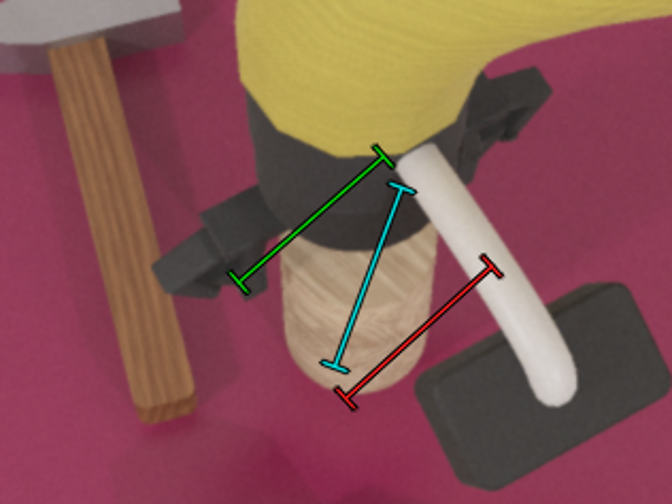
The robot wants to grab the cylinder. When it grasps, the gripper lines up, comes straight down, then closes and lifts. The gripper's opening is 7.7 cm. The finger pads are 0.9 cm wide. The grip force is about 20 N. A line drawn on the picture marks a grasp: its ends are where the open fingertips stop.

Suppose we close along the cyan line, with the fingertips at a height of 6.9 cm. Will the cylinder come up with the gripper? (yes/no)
yes
